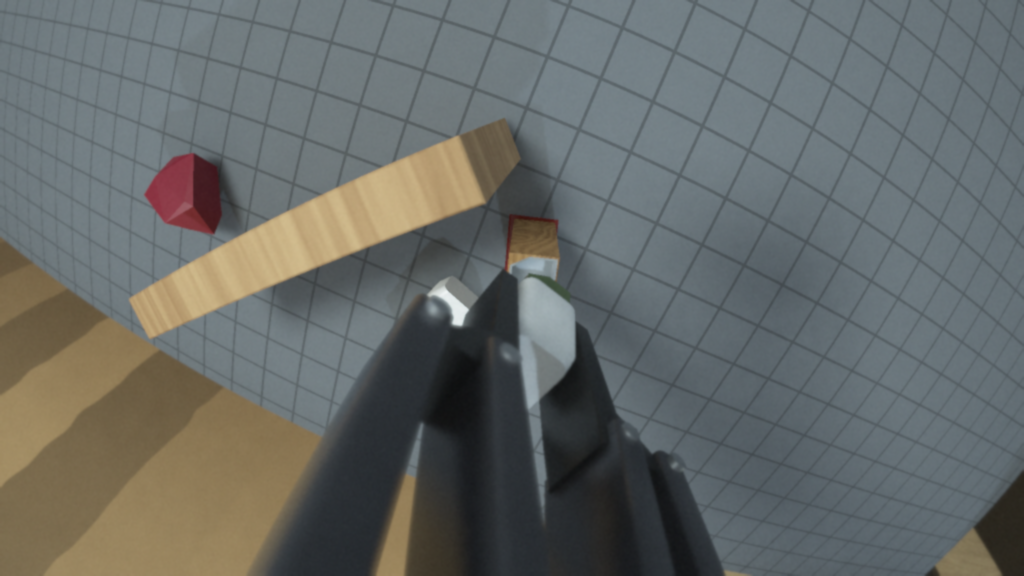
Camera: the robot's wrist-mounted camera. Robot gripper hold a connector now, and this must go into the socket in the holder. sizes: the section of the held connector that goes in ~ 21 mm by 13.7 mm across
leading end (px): [531, 303]
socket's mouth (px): [530, 288]
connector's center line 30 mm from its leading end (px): [522, 352]
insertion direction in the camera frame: [0.05, -0.39, 0.92]
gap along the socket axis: 16.1 mm
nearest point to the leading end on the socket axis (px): [530, 309]
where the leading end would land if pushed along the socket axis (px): [531, 283]

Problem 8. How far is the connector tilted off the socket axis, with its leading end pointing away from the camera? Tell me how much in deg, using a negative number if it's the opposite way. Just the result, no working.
0.1

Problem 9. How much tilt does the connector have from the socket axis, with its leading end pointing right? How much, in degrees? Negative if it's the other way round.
3.9

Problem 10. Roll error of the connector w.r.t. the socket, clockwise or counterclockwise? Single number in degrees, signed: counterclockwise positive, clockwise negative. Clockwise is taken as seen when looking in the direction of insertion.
-33.0

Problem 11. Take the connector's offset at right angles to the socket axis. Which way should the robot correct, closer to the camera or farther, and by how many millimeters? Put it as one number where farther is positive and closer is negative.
+2.2 mm

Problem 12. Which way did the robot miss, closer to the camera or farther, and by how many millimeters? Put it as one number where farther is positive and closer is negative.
-2.2 mm
